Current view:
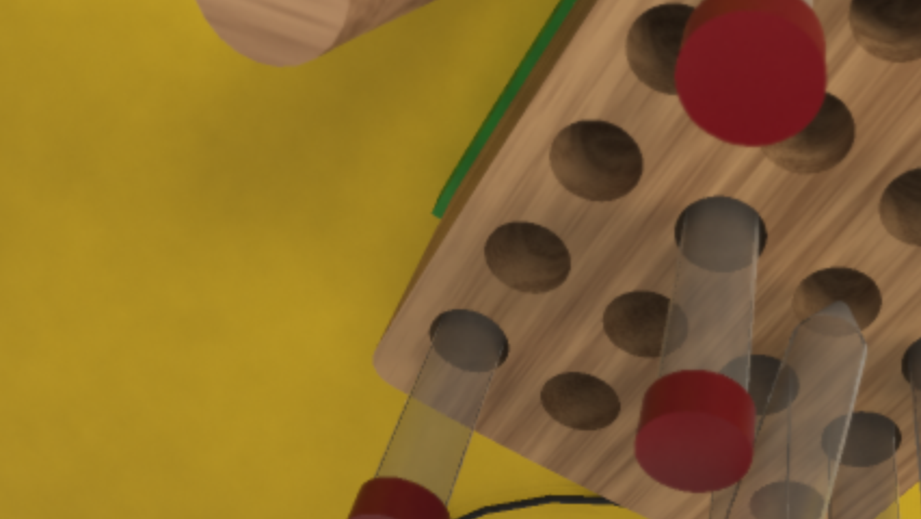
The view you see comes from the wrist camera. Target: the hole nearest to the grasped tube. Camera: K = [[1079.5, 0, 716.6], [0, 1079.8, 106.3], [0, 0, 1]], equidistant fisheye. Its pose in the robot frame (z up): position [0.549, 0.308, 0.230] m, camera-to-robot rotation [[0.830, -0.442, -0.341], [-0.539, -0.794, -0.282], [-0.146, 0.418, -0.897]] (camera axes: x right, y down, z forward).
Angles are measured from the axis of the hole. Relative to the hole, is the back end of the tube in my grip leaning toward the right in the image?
No

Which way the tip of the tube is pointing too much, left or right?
It points too much to the right.

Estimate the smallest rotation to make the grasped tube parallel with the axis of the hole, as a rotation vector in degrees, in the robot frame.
[9, 7, 0]

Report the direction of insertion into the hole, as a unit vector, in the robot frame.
[-0.03, 0.08, -1.00]

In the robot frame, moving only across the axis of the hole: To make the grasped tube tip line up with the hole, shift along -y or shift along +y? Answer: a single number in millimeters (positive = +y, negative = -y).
0.4

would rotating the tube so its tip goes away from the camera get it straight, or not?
no

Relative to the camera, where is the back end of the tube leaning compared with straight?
Toward the camera
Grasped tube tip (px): (839, 308)
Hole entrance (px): (837, 302)
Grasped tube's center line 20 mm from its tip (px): (817, 383)
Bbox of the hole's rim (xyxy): [792, 266, 881, 336]
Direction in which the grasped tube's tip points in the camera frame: [0.26, -0.39, 0.88]
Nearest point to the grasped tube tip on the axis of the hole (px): (837, 307)
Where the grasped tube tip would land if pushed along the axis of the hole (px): (839, 303)
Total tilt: 11°
